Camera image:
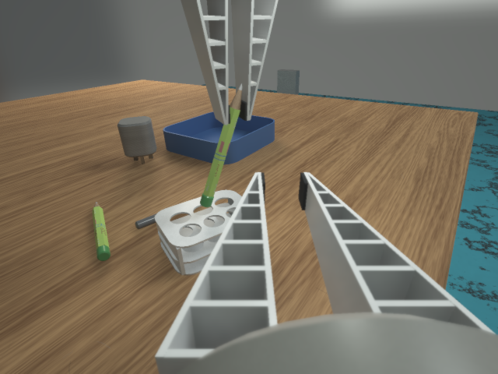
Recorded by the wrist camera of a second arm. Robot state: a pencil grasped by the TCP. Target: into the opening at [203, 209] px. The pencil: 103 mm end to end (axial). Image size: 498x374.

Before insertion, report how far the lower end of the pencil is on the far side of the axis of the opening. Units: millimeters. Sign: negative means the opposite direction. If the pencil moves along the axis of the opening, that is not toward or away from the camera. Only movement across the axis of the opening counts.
-8.3
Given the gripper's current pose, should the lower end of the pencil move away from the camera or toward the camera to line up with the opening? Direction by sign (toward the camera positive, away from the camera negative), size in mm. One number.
-8.3
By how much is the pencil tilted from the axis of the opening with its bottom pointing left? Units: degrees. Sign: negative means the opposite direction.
+22
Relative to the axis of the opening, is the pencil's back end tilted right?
yes
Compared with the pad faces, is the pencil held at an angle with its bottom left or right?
left
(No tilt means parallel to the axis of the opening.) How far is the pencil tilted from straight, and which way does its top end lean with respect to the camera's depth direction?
5 degrees, top end away from the camera
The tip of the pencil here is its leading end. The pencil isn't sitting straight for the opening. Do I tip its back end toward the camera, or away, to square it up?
Toward
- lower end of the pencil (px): (205, 205)
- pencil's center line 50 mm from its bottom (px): (221, 150)
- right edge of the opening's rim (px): (213, 208)
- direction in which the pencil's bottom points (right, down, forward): [-0.31, 0.90, 0.31]
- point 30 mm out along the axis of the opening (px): (199, 179)
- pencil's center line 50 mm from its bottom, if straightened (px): (198, 150)
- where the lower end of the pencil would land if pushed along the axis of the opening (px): (206, 214)
